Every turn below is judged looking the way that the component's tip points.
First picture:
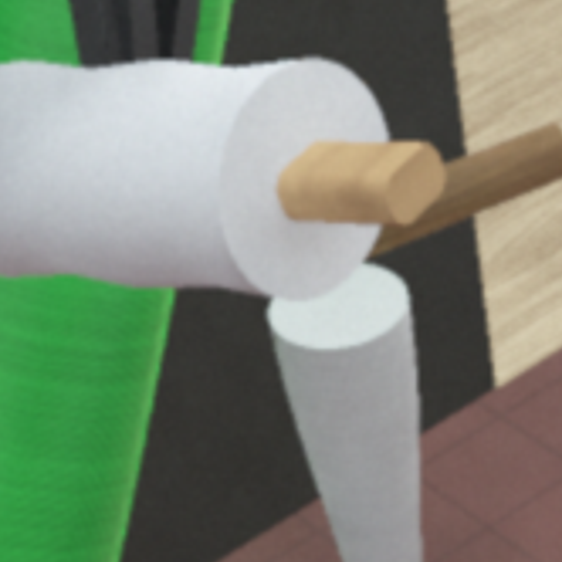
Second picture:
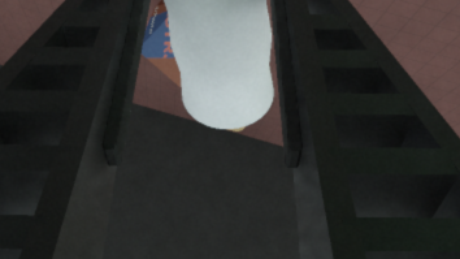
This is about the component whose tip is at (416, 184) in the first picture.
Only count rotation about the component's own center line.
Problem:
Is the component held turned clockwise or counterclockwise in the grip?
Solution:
clockwise
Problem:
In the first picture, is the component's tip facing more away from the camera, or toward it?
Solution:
toward
